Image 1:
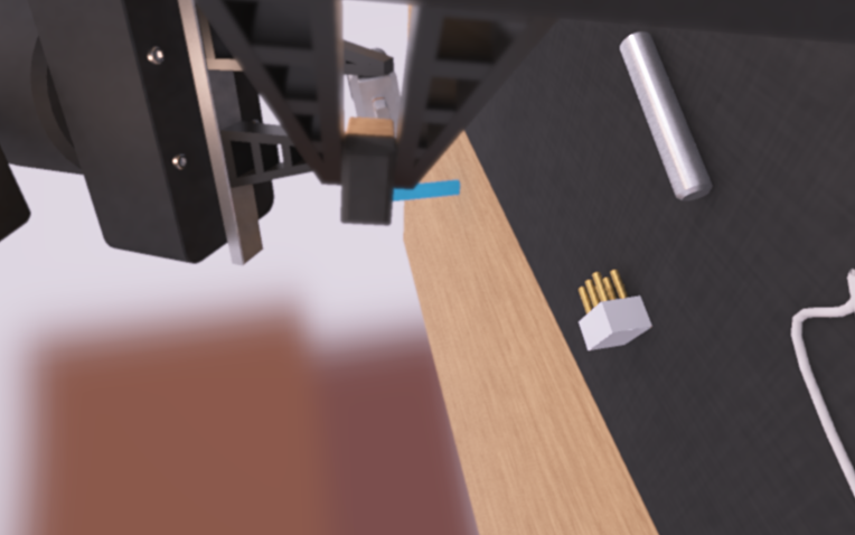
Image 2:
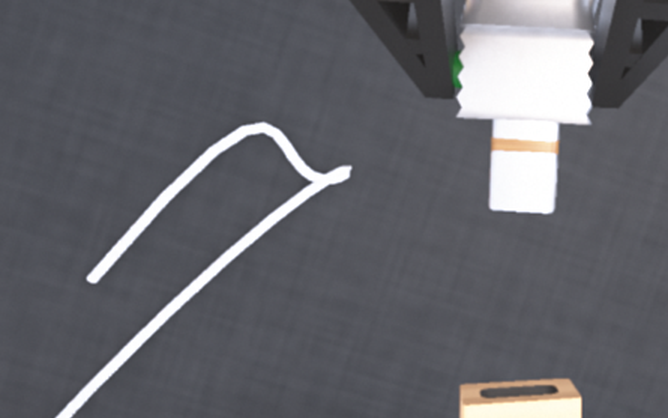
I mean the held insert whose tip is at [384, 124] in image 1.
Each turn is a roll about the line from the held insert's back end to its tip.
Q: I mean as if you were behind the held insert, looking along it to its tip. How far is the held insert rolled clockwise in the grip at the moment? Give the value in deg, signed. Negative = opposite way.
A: 7.8

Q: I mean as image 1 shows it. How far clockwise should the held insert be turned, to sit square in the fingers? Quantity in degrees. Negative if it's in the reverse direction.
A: 7.8

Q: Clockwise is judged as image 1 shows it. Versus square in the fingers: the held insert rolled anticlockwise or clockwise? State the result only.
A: Anticlockwise

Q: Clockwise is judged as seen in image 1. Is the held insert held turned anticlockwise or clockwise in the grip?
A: Anticlockwise
